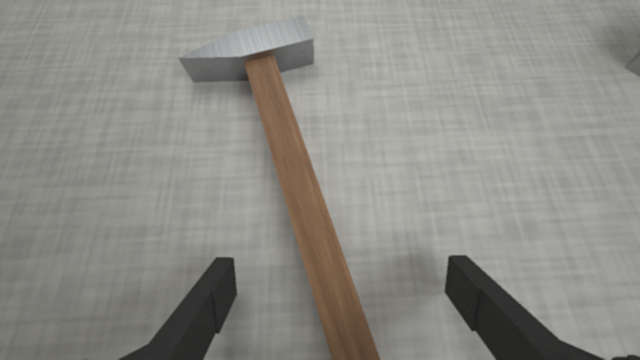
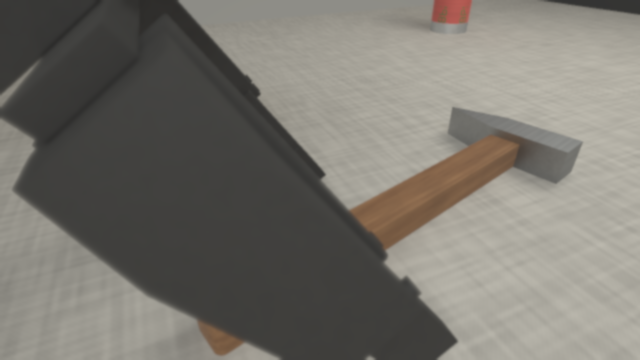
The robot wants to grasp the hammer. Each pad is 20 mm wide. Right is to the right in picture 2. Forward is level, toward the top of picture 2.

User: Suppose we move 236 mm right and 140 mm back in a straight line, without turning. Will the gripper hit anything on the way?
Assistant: Yes
